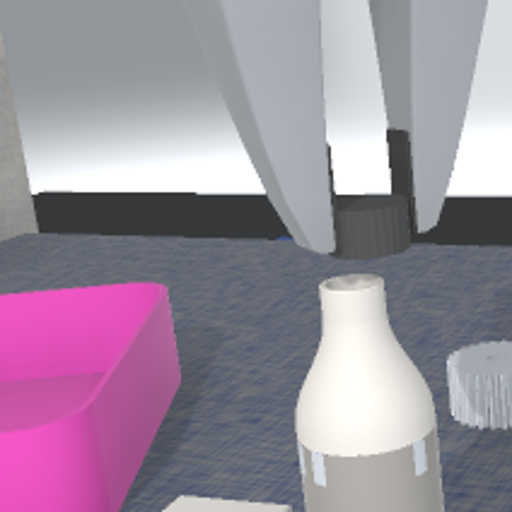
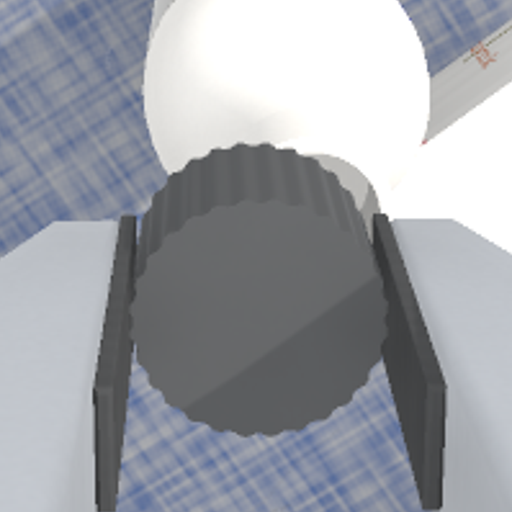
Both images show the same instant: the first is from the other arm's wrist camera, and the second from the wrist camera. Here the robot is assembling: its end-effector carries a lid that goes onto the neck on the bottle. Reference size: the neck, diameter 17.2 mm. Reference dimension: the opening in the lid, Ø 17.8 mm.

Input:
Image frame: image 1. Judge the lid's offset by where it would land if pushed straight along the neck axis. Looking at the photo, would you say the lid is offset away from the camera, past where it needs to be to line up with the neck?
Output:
Yes

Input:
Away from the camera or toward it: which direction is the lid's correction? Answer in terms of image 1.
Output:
Toward the camera.

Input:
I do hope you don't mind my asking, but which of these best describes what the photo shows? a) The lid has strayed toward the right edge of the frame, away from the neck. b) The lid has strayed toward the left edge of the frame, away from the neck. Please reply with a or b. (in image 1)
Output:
a

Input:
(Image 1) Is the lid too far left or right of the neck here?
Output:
right

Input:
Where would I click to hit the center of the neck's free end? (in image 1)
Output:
(351, 282)

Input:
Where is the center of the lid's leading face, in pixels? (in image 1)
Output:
(370, 248)

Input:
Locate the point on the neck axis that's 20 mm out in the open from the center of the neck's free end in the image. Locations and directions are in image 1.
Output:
(343, 209)

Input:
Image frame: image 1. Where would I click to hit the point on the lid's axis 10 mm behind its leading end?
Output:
(366, 212)

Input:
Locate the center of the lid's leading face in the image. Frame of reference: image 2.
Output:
(252, 251)

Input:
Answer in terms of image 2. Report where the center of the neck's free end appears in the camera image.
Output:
(312, 217)

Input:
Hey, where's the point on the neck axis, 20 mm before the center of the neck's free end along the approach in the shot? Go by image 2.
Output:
(333, 319)

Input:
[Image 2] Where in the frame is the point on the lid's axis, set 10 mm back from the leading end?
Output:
(257, 304)

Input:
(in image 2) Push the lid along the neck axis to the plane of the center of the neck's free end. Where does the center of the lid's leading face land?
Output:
(249, 214)

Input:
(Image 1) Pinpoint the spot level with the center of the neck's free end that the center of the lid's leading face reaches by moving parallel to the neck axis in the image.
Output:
(372, 277)
